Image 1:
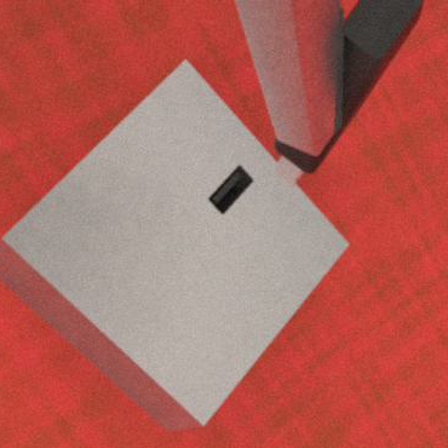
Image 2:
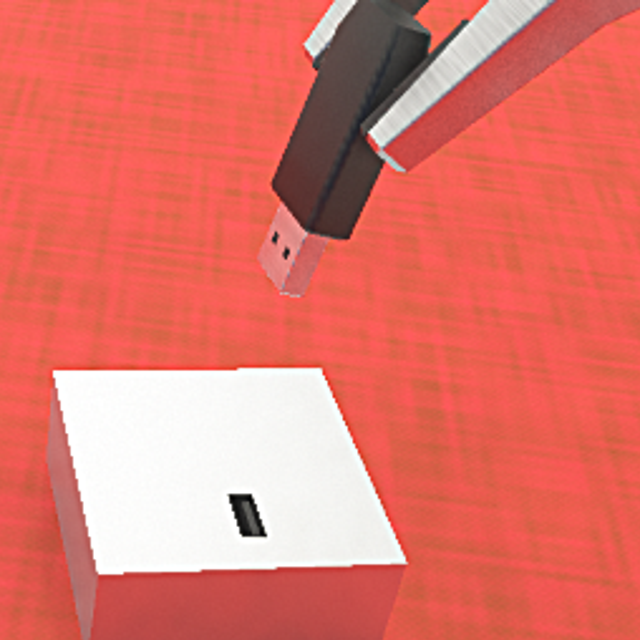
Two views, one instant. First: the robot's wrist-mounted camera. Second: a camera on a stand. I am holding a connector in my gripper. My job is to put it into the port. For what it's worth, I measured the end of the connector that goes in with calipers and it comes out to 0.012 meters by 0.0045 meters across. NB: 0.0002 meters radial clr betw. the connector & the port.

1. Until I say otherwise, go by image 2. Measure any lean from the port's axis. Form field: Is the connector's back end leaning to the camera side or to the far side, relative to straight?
The back end leans 9° to the far side.
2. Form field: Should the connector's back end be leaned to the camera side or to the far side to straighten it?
The back end should be leaned 9° to the camera side.
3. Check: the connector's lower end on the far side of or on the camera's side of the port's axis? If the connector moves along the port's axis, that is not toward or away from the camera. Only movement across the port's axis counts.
far side
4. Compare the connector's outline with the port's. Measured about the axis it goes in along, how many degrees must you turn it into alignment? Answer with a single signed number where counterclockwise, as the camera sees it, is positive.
-5 degrees
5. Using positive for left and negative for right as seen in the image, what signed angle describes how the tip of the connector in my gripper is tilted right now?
12°
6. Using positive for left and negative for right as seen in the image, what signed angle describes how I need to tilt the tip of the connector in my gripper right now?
-12°
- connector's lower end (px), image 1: [299, 156]
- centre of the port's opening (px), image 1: [231, 189]
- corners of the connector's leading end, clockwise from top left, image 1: [306, 125], [325, 140], [292, 187], [272, 172]
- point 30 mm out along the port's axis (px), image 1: [294, 147]
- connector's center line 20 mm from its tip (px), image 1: [331, 101]
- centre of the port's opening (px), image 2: [247, 515]
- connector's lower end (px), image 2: [278, 278]
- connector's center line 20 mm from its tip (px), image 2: [328, 167]
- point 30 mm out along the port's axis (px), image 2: [276, 380]
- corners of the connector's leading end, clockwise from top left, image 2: [255, 259], [278, 264], [303, 298], [279, 293]
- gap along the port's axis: 43.7 mm
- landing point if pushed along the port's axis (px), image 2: [237, 481]
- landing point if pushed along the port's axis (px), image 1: [204, 216]
